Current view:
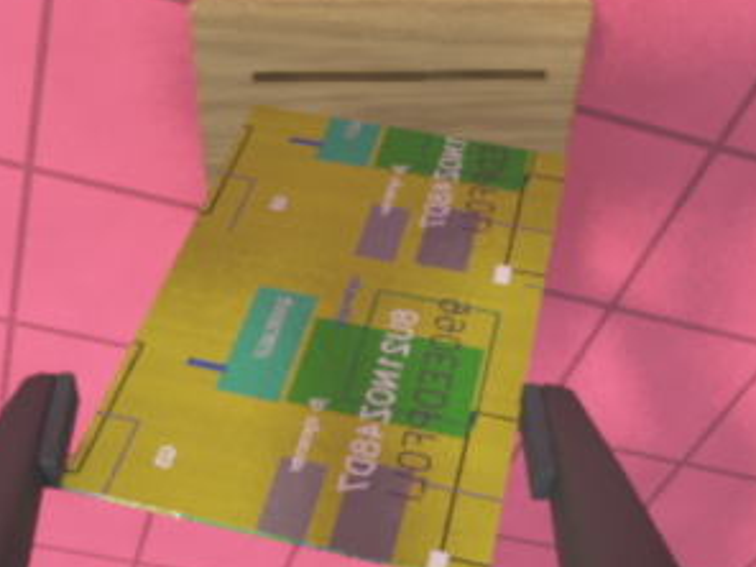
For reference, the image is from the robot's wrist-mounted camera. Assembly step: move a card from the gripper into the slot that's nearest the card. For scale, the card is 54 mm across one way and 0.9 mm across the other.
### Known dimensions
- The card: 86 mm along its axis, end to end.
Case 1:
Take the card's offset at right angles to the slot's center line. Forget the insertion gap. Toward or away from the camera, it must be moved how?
Away from the camera
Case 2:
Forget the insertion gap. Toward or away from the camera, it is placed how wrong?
Too much toward the camera
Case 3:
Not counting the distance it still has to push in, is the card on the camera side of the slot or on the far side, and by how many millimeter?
On the camera side, 3.5 mm.
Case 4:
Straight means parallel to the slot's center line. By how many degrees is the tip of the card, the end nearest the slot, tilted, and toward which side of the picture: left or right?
14° to the right
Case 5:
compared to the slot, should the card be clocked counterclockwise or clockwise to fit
counterclockwise
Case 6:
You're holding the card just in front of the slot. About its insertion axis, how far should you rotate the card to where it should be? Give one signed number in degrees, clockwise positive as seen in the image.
-2°
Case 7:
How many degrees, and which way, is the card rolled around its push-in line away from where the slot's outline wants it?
2° clockwise.
